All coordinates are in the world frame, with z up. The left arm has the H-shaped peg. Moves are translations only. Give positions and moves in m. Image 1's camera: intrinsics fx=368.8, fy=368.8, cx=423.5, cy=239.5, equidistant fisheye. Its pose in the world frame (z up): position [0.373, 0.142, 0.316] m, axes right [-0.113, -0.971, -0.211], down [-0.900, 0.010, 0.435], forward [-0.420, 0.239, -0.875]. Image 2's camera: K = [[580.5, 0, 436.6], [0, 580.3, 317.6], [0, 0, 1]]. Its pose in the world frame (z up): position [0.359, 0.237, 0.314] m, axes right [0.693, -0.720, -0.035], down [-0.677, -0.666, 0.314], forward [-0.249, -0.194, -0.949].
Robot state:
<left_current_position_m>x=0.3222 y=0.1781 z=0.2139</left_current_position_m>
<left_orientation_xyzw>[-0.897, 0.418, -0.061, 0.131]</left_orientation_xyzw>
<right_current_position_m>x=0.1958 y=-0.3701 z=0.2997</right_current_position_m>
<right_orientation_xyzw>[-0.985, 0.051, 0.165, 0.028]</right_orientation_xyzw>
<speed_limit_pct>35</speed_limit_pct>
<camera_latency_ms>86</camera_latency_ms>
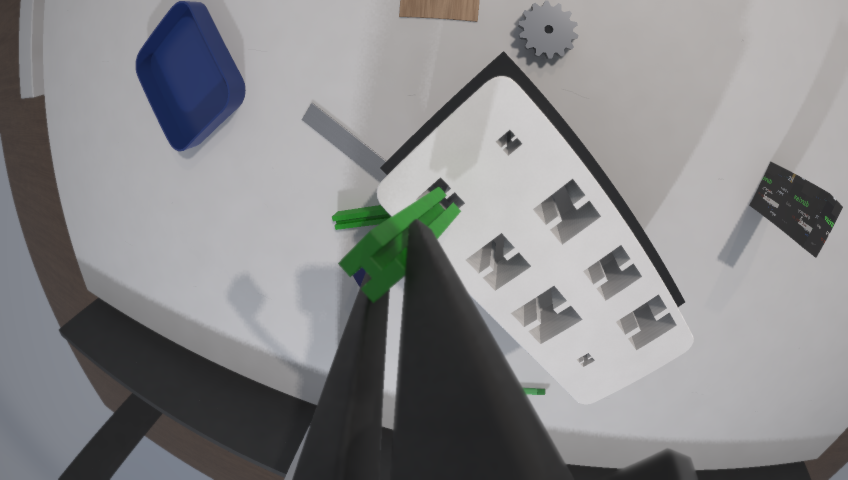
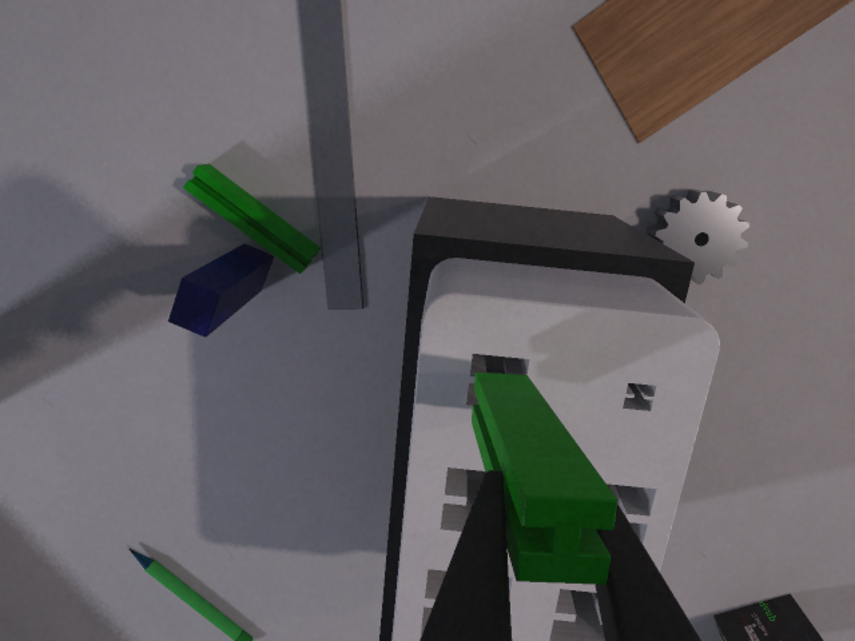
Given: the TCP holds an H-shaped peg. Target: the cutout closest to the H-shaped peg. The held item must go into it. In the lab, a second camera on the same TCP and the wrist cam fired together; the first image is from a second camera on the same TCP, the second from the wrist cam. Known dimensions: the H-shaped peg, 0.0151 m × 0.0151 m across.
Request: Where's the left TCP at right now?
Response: x=0.3222 y=0.1781 z=0.2139
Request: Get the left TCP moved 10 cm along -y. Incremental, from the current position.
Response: x=0.0000 y=-0.1000 z=0.0000
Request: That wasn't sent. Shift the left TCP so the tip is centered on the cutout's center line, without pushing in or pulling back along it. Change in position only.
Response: x=0.0009 y=0.0007 z=0.0000
